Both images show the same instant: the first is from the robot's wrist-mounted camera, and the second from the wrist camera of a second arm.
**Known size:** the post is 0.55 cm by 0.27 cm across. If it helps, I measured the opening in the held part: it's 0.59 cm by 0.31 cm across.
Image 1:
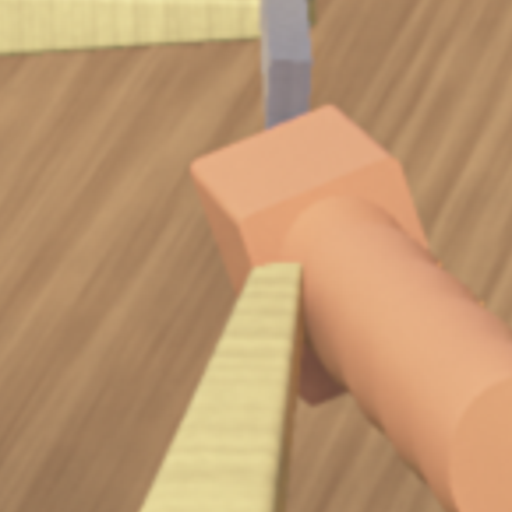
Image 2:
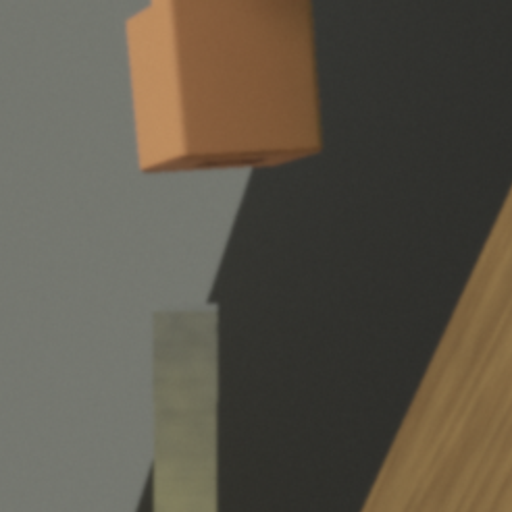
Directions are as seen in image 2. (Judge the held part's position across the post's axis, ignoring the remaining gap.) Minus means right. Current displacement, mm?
-4 mm
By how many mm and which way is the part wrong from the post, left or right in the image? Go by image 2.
4 mm right
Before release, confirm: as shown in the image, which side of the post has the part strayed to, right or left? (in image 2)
Right
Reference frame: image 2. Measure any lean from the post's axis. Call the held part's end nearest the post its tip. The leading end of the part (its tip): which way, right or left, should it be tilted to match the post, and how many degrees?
Left, 6°
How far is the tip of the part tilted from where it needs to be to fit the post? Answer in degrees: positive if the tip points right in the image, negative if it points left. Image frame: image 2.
+6°
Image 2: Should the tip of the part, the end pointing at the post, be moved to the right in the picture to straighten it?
No
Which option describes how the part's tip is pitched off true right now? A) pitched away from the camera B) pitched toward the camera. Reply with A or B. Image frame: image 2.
B
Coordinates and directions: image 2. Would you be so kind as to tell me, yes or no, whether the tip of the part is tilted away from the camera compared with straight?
No
